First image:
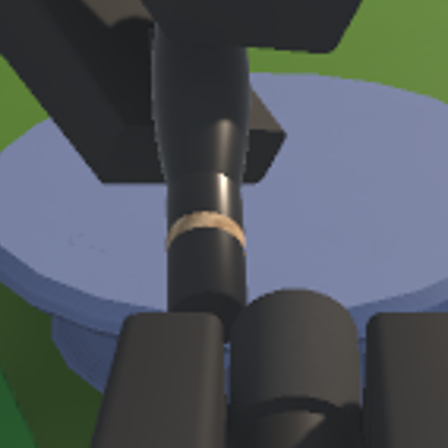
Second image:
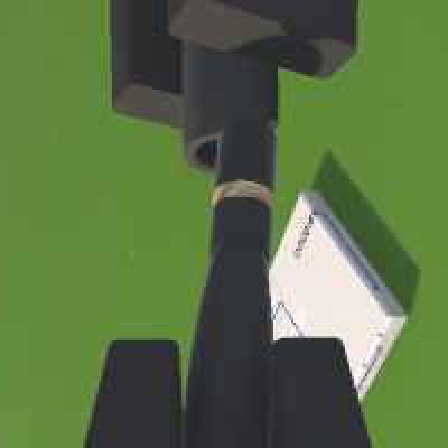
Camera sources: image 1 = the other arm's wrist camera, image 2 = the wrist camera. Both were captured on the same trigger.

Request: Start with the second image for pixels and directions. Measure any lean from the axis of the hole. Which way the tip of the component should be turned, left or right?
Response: It should be turned to the left.

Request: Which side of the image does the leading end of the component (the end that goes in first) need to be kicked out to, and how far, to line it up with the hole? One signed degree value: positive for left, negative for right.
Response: 5°

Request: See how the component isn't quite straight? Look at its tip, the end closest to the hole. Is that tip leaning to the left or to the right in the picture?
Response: Right

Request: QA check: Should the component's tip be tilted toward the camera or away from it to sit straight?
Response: The tip should be tilted 6° toward the camera.

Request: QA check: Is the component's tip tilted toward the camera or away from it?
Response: The tip is tilted 6° away from the camera.

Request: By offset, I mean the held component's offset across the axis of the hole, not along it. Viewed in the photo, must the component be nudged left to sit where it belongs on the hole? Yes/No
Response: Yes

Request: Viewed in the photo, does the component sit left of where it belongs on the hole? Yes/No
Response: No

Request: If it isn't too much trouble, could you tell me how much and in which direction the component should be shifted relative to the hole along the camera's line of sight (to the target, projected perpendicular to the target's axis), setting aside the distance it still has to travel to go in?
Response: 7.0 mm away from the camera

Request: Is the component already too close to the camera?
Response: Yes

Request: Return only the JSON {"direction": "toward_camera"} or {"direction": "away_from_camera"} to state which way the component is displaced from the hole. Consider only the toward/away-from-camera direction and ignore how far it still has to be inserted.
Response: {"direction": "toward_camera"}
